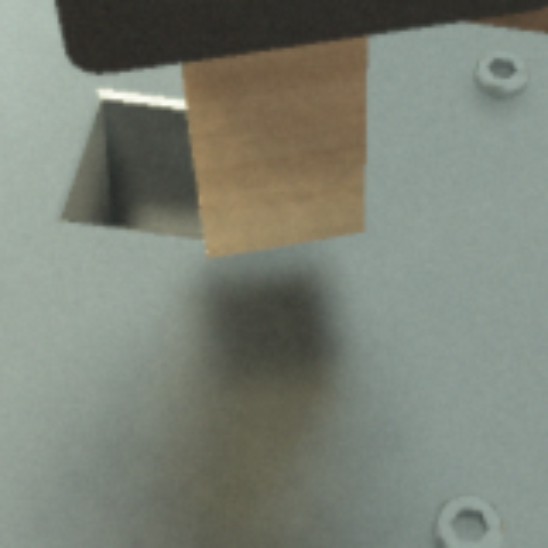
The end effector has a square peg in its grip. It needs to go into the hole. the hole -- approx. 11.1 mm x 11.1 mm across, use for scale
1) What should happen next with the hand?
Tilt the square peg's tail end 3 degrees right and 3 degrees to the far side, pivoting on its tip. Roll it 19 degrees clockwise, as seen from its tail end. Shift the square peg 7.7 mm left and 7.9 mm to the far side. Then slide it straight in.
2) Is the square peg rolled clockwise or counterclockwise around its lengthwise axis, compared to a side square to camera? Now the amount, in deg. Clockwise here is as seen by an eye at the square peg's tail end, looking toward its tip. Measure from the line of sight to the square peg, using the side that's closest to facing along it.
counterclockwise, 6 degrees
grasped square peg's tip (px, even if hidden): (274, 185)
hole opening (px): (158, 163)
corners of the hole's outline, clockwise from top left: (101, 93), (250, 114), (220, 238), (59, 215)
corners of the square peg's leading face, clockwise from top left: (198, 141), (329, 120), (354, 231), (215, 254)
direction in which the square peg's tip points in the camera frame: [-0.02, 0.71, 0.70]
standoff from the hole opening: 7.4 mm
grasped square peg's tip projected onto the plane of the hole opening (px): (272, 253)
